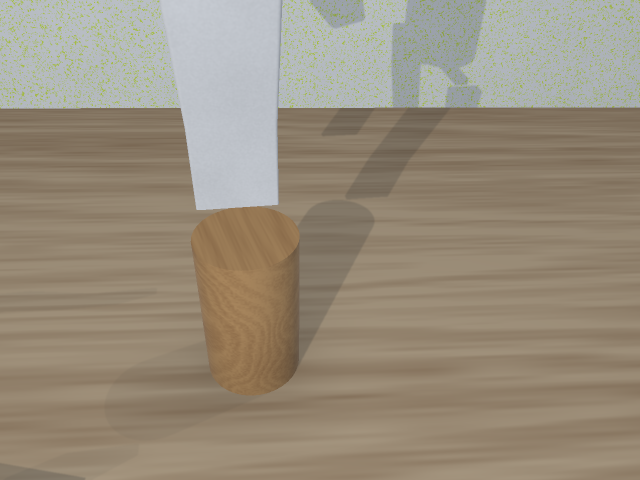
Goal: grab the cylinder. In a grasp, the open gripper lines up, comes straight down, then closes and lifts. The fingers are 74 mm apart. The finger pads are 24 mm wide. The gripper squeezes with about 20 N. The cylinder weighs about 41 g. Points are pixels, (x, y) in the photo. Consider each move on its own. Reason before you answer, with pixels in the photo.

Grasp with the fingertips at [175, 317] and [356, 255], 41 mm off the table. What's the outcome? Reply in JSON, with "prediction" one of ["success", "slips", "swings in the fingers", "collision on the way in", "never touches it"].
Way in: clear.
The fingers overlap it by 23 mm from their tips.
Width at the pads: 36 mm
Once gripped, the pads press on it head-on.
Weight: about 41 g
Center of mass: [250, 302], 3 mm horizontally from the middle of where it's gripped
The pads can hold that.
Answer: {"prediction": "success"}

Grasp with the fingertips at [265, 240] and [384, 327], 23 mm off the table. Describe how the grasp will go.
Way in: clear.
Between the pads: nothing. They close 5 mm to the side of it.
Answer: The fingers miss it, and close on air.
